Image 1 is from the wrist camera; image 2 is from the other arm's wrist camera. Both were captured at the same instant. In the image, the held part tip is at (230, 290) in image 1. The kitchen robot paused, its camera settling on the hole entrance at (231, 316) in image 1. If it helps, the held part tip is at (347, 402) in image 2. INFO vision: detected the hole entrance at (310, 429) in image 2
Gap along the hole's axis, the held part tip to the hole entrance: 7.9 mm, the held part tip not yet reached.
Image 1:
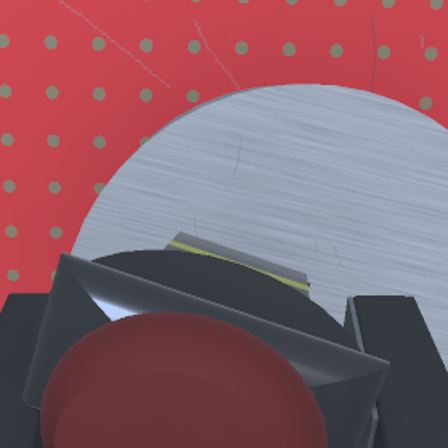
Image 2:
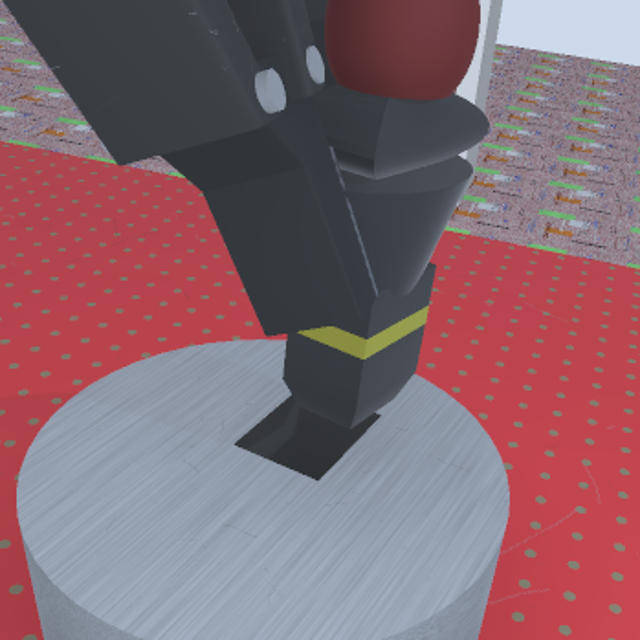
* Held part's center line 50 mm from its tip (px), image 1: (201, 378)
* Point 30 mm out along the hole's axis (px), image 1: (240, 369)
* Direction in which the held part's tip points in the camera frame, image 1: [0.10, -0.28, 0.96]
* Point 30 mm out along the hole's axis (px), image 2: (317, 293)
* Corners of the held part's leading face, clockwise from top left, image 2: (298, 406), (345, 378), (394, 398), (350, 429)
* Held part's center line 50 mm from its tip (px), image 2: (387, 135)
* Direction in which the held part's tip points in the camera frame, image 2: [-0.14, 0.86, 0.50]
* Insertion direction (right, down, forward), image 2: [-0.09, 0.81, 0.58]
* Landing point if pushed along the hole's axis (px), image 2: (344, 435)
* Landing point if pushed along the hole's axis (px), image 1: (228, 280)

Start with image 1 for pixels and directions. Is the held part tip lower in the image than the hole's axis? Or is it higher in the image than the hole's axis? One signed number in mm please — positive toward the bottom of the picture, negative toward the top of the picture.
-7

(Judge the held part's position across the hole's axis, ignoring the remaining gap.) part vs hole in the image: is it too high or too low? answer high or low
high

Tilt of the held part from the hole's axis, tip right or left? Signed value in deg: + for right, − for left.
6

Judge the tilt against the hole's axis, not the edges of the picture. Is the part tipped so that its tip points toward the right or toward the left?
Its tip points toward the right.

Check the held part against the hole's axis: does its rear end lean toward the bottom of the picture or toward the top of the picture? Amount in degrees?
Up, 2 degrees

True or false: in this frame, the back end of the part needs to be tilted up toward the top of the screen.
False

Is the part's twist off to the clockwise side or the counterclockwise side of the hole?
clockwise

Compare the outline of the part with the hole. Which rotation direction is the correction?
Counterclockwise

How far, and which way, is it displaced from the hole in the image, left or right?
1 mm left

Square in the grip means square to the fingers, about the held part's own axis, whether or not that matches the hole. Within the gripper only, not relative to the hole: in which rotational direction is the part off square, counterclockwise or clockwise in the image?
Clockwise

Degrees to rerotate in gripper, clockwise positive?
-17°

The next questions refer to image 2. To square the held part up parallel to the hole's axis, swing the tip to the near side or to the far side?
Far side

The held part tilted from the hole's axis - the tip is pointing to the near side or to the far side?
Near side

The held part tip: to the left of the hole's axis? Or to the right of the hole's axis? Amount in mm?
Right, 7 mm
